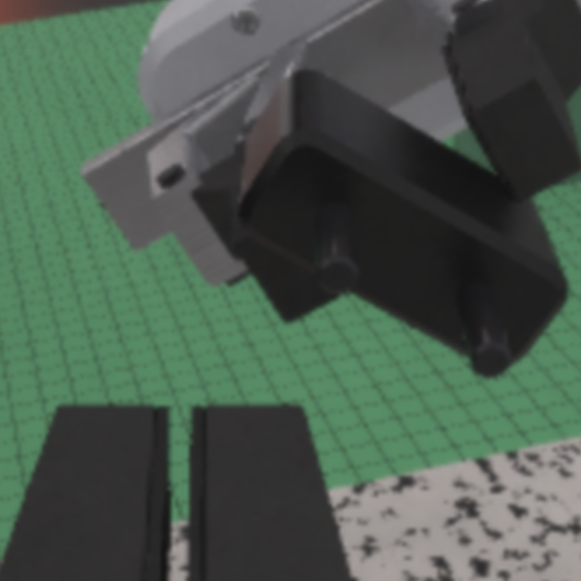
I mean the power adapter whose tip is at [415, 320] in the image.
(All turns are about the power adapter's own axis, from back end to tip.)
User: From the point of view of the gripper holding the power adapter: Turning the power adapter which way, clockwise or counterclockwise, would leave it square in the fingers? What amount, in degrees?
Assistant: 28.2 degrees counterclockwise
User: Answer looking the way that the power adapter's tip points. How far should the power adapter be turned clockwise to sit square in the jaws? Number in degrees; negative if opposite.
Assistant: -28.2
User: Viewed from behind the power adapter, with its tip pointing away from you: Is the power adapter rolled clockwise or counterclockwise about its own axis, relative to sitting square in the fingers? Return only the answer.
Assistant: clockwise
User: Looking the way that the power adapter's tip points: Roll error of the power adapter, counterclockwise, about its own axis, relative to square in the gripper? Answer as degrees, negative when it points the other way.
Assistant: -28.2
